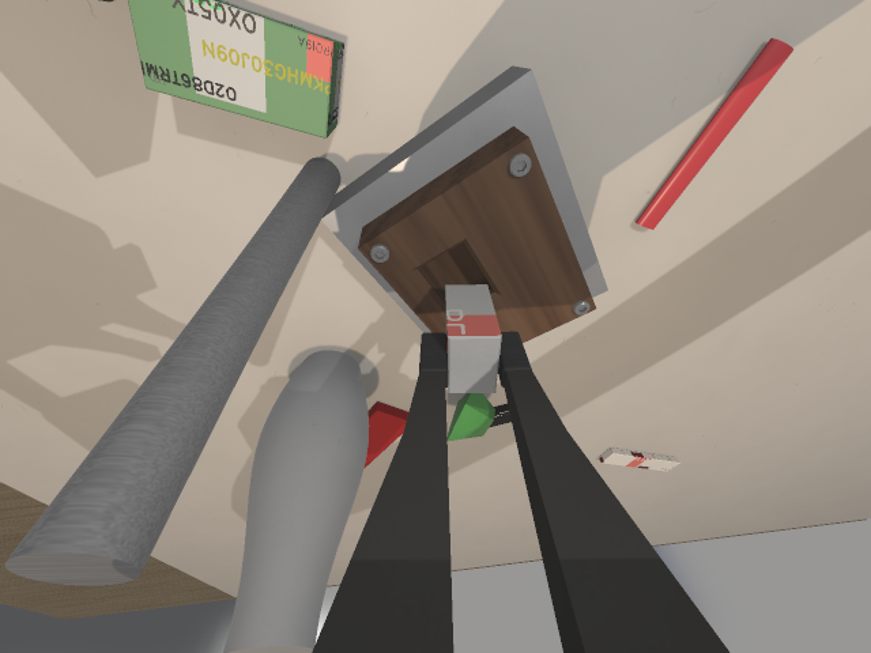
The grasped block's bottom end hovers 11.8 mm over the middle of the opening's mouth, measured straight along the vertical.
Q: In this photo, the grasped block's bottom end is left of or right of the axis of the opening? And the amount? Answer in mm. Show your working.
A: Leading end at [465, 310], opening at [458, 283]
Gap along the axis ≈ 11.8 mm
Pushed straight in, it lands at [460, 291]
Its miss has a component of 0.9 px right
Scale that way ≈ 2.56 px/mm
Offset = 0.9 / 2.56 = 0.4 mm
So: 0.4 mm right

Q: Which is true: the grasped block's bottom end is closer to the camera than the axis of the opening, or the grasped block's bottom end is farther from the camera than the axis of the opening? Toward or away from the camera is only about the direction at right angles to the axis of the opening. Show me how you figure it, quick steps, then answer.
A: Leading end at [465, 310], opening at [458, 283]
Gap along the axis ≈ 11.8 mm
Pushed straight in, it lands at [460, 291]
Its miss has a component of 8.7 px farther from the camera
Scale that way ≈ 2.09 px/mm
Offset = 8.7 / 2.09 = 4.2 mm
So: Farther

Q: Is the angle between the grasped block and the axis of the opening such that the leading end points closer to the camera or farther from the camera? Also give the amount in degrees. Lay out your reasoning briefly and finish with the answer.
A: If it were straight, the grasped block would be seen about 39° from end-on
It's seen about 32° from end-on
Its back end leans 39 - 32 = 7° closer to the camera, so its leading end points farther from the camera
So: 7 degrees farther

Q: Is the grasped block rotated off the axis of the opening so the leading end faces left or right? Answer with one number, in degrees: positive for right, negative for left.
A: 3

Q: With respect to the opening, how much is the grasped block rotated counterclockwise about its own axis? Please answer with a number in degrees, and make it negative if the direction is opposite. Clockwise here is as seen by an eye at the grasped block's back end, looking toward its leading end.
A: -31

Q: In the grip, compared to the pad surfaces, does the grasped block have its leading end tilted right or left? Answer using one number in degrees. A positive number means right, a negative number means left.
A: 0

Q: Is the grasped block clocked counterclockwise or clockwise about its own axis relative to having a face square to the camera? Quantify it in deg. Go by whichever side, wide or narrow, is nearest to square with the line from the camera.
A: 8 degrees clockwise

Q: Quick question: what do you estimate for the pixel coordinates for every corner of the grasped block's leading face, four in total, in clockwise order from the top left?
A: [446, 285], [485, 285], [482, 332], [447, 333]

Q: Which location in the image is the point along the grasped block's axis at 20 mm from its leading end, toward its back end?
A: [469, 342]

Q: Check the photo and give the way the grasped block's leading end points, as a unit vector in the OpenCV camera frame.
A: [0.00, -0.53, 0.85]

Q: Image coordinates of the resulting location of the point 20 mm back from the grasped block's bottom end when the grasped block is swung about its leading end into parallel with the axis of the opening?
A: [474, 348]
